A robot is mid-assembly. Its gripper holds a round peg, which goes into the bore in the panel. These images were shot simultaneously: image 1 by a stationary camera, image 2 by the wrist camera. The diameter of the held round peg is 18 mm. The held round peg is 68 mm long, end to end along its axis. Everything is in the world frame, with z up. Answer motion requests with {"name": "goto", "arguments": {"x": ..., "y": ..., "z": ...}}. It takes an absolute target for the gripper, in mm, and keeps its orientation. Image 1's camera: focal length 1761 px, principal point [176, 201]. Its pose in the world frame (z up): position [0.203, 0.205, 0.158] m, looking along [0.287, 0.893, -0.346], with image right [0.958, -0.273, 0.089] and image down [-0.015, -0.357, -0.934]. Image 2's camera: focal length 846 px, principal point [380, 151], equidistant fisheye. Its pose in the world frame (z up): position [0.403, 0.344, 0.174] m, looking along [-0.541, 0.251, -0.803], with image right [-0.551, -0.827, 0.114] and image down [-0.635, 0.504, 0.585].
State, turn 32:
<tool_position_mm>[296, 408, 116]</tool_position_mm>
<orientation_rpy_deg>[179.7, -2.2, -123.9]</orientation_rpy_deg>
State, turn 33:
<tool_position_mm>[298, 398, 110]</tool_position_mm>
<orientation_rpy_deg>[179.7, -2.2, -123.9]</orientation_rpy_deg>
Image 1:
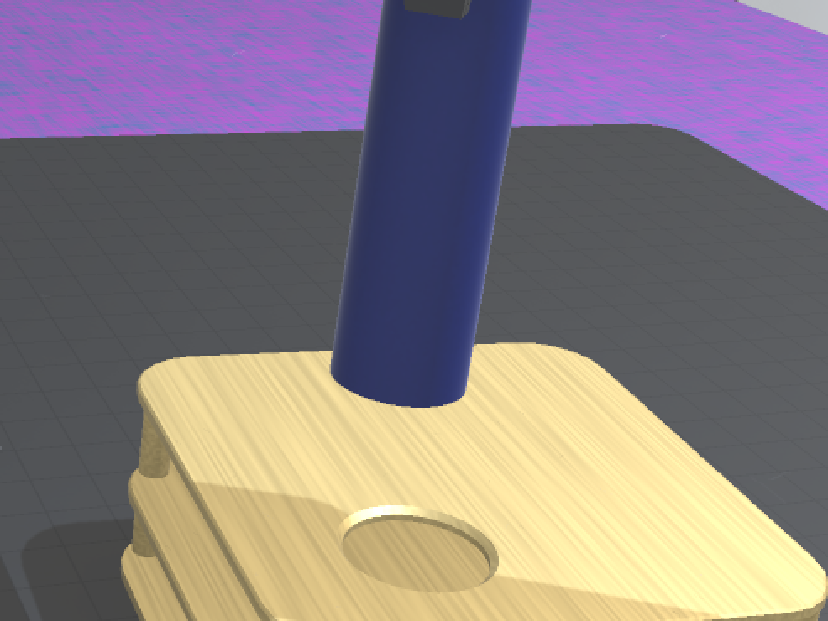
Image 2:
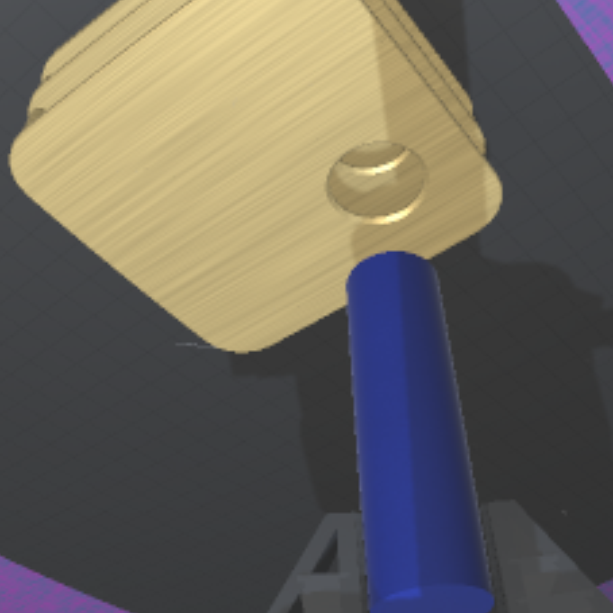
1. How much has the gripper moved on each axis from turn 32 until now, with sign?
[2, -10, -6]

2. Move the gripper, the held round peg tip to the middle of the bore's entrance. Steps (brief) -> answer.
Now at [298, 398, 110]
Move by [5, -3, -24]
x: 298 + 5 = 303
y: 398 - 3 = 395
z: 110 - 24 = 86
Answer: {"name": "goto", "arguments": {"x": 303, "y": 395, "z": 86}}

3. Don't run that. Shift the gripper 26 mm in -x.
{"name": "goto", "arguments": {"x": 272, "y": 398, "z": 110}}
